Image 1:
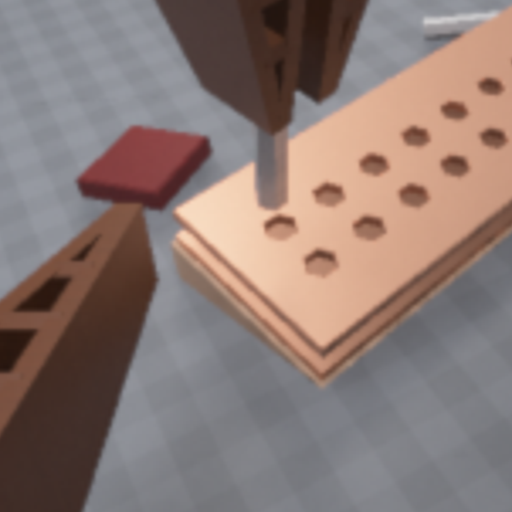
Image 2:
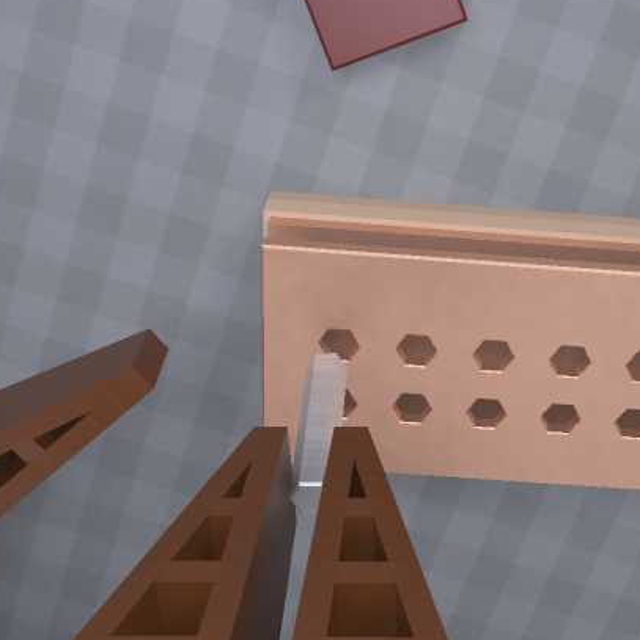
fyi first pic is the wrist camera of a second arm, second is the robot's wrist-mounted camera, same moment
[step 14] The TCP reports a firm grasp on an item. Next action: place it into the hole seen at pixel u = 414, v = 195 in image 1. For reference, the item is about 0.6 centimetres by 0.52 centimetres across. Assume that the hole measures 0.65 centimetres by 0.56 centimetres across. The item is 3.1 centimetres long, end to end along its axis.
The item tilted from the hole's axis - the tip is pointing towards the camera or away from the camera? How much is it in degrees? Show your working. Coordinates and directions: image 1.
If it were straight, the item would be seen about 41° from end-on
It's seen about 43° from end-on
Its rear end leans 43 - 41 = 2° away from the camera, so its tip points towards the camera
=> 2 degrees towards
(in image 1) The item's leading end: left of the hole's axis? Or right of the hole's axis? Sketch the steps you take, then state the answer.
Tip at (271, 200), hole at (414, 195)
Gap along the axis ≈ 7.5 mm
Pushed straight in, it lands at (273, 227)
Its miss has a component of 139.8 px left
Scale that way ≈ 5.26 px/mm
Offset = 139.8 / 5.26 = 26.6 mm
=> Left
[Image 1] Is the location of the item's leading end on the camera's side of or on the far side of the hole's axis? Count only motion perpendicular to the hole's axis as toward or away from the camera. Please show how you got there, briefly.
Image 1: tip at (271, 200), hole at (414, 195)
Image 2: tip at (327, 366), hole at (486, 414)
Let g be the gap along the axis, d the offset away from image 1's camera, and s the offset to the right in image 1
s ≈ -26.6 mm
In image 1 it looks -3.9 mm out along the axis: 0.67 g + 0.74 d + 0.08 s = -3.9
In image 2 it looks -7.9 mm out along the axis: 0.59 g - 0.5 d + 0.64 s = -7.9
Solving: g = 7.6 mm, d = -9.3 mm
=> Camera's side
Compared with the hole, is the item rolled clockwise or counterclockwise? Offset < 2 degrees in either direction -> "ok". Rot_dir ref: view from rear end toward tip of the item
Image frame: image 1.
Counterclockwise
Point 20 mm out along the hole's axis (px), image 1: (422, 121)
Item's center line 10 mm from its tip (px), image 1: (271, 161)
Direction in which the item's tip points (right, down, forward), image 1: [-0.11, 0.73, 0.68]
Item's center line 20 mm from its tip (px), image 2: (317, 447)
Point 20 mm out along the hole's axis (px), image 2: (489, 493)
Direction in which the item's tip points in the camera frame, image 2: [-0.02, -0.53, 0.85]
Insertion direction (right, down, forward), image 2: [0.01, -0.54, 0.84]
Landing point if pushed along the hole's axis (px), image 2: (331, 340)
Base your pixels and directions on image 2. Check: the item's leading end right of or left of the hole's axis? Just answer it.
Left
